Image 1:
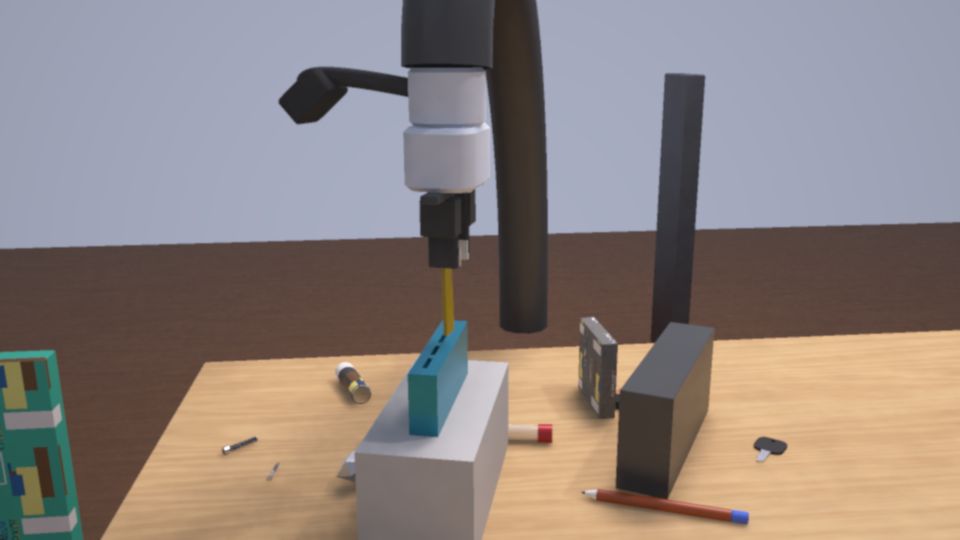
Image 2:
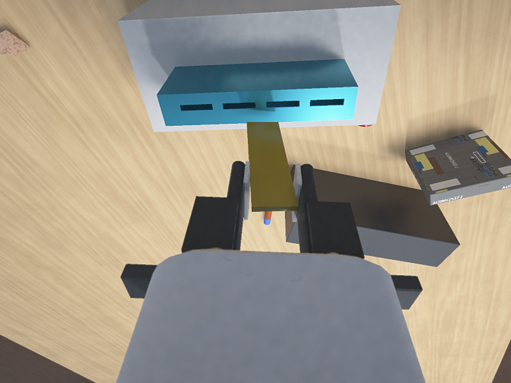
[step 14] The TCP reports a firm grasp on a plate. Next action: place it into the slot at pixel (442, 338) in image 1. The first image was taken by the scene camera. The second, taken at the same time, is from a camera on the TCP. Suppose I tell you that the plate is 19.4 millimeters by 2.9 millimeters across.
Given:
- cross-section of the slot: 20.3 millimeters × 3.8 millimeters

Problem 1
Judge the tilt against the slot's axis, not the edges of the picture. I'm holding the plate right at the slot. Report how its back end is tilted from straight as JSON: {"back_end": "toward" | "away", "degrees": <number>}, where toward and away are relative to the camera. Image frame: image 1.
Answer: {"back_end": "away", "degrees": 6}
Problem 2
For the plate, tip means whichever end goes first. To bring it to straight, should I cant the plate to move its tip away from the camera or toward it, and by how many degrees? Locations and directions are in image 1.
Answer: Tip away from the camera, 6°
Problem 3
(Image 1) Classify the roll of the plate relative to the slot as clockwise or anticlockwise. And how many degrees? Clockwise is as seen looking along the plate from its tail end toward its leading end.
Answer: clockwise, 5 deg
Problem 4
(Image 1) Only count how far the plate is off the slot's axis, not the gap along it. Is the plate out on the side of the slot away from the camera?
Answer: No
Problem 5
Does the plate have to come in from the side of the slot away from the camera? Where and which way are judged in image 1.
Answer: No
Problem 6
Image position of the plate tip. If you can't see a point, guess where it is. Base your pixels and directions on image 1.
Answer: (449, 333)
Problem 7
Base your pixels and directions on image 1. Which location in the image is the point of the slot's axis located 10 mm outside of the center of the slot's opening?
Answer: (442, 326)
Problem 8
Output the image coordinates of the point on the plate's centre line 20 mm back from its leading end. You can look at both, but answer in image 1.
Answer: (448, 308)
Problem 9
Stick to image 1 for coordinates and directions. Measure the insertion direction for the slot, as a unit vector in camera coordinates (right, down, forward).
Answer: [0.00, 0.97, 0.26]
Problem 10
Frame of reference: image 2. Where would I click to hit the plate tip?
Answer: (262, 123)
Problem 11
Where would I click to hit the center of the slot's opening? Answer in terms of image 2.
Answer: (282, 104)
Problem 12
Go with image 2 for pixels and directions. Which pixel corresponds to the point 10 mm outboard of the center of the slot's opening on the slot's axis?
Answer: (283, 111)
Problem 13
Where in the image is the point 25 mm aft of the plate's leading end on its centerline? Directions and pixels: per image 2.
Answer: (265, 144)
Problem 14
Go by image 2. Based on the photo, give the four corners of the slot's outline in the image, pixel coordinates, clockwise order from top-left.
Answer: (266, 102), (299, 100), (299, 106), (266, 107)
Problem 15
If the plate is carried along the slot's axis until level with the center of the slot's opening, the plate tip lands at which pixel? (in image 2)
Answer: (262, 116)
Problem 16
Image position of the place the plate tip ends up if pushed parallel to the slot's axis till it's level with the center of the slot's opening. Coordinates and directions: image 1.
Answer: (449, 344)
